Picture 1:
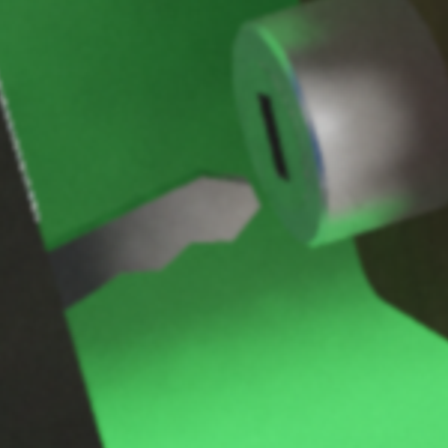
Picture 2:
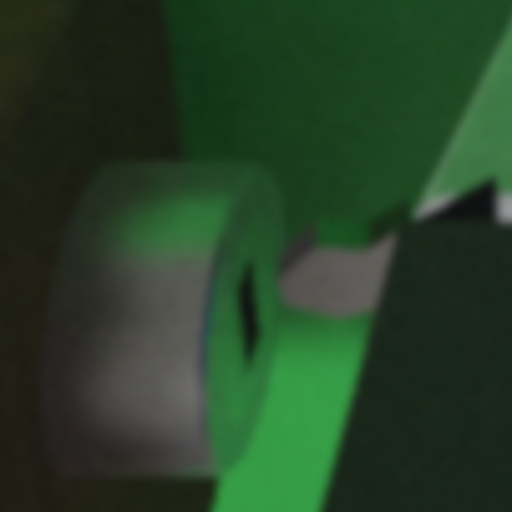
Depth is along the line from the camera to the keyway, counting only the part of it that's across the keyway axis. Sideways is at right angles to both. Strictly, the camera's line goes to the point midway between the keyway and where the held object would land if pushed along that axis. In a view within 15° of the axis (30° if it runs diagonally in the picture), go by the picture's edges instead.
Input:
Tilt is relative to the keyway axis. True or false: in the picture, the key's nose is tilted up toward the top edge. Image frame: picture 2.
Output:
False

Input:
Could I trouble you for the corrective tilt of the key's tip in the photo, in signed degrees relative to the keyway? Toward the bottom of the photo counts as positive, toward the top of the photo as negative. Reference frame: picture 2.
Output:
-15°

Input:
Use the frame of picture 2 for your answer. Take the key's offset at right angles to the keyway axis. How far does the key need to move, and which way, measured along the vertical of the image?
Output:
2.2 mm toward the bottom

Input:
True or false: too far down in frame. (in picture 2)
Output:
False

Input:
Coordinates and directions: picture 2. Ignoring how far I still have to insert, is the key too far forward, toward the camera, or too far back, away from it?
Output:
It's too far forward.
